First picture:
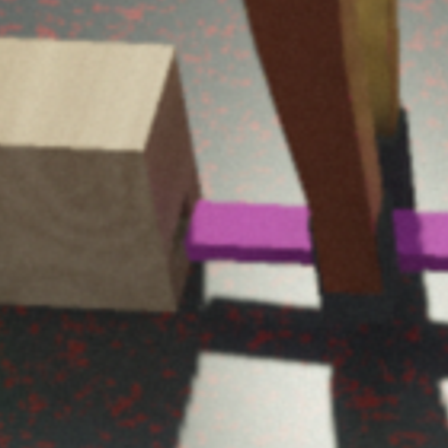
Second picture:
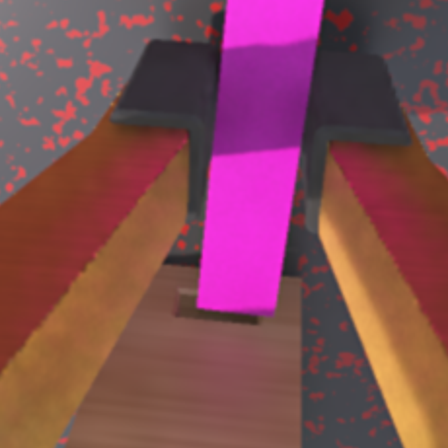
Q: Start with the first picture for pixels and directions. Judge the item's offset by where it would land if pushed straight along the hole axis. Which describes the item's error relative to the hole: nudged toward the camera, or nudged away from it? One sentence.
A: It's nudged toward the camera.

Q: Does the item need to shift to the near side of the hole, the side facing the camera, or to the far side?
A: far

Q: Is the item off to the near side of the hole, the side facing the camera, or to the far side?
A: near

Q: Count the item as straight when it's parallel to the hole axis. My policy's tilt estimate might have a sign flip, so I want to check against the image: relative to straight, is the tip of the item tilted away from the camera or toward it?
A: The tip is tilted away from the camera.

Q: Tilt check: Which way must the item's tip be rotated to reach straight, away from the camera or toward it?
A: The tip must be rotated 4° toward the camera.

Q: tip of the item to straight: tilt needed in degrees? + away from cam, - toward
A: -4°
